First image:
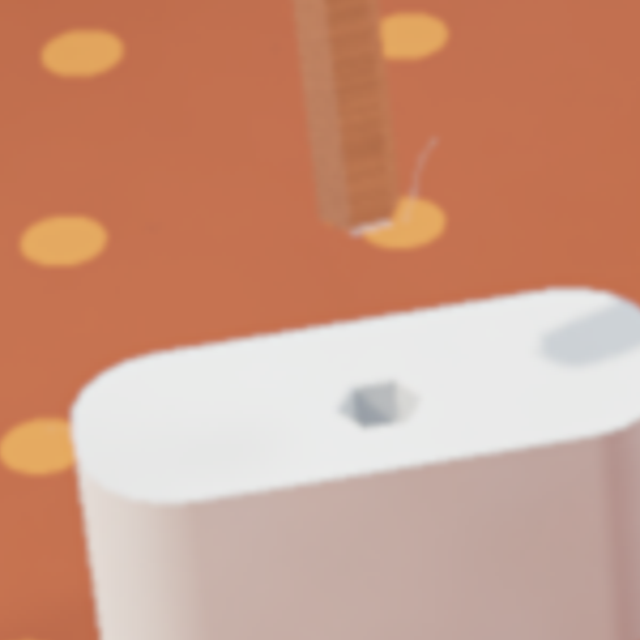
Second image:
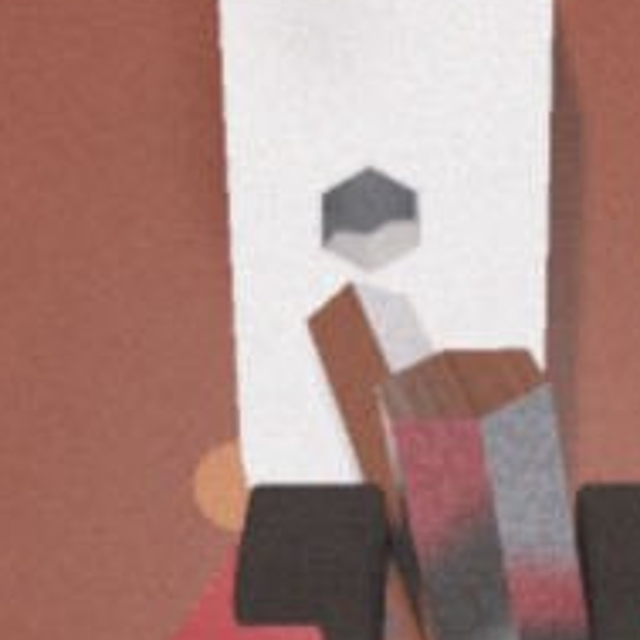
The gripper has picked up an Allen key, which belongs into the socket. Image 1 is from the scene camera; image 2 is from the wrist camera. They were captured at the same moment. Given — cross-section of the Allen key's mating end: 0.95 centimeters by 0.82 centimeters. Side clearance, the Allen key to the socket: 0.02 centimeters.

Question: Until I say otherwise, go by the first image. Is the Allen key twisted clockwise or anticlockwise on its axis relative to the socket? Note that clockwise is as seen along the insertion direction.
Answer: Anticlockwise
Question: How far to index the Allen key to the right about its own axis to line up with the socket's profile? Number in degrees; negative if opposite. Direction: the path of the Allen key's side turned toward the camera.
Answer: -10
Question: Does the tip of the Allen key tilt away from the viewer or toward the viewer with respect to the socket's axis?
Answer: Toward
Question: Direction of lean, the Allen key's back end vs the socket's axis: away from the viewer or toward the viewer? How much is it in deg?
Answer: Away, 7 degrees
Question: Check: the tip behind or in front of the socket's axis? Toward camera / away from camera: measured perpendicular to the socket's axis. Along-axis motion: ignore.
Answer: In front
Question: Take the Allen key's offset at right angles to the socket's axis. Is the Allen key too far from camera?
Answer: No
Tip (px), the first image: [360, 215]
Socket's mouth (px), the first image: [380, 402]
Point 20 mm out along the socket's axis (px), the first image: [366, 257]
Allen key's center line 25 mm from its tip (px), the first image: [337, 10]
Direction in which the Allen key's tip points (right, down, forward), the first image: [0.07, 0.85, 0.52]
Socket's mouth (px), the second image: [370, 222]
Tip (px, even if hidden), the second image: [361, 333]
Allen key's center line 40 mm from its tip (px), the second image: [460, 568]
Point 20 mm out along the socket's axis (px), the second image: [379, 304]
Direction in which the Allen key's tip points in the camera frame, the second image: [-0.20, -0.47, 0.86]
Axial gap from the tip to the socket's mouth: 26.9 mm
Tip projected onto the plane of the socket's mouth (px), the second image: [352, 219]
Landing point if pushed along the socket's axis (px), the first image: [379, 411]
